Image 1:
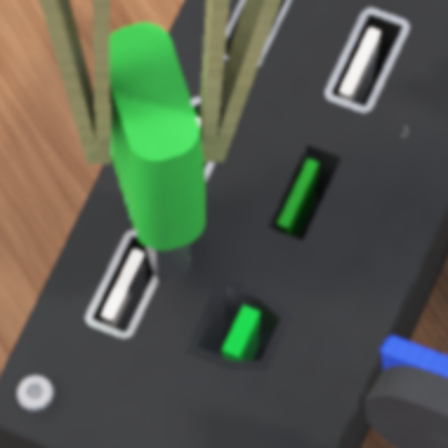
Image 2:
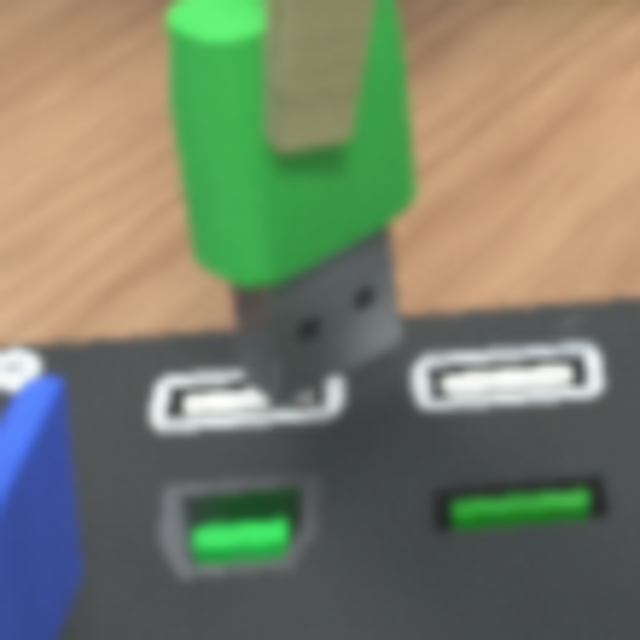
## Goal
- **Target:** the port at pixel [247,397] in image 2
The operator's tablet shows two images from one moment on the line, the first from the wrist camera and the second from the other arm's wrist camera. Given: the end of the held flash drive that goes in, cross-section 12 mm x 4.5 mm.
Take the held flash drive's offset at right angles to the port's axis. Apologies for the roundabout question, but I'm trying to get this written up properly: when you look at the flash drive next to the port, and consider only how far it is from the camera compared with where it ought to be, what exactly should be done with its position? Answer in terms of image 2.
Move it farther from the camera

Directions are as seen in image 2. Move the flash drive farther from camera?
Yes

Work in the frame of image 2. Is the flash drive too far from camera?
No

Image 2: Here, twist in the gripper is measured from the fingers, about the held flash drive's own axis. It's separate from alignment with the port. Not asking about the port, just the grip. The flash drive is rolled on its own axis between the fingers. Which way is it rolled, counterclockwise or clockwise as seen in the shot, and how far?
Counterclockwise, 15°

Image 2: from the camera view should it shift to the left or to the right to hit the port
to the left

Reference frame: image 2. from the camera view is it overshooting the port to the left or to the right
to the right

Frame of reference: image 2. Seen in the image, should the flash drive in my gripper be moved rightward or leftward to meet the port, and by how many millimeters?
Leftward, 6.0 mm

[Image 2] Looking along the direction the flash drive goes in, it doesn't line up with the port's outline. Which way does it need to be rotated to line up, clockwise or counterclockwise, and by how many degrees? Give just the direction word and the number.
clockwise 41

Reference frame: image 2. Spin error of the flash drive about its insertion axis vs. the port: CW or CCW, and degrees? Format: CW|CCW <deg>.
CCW 41
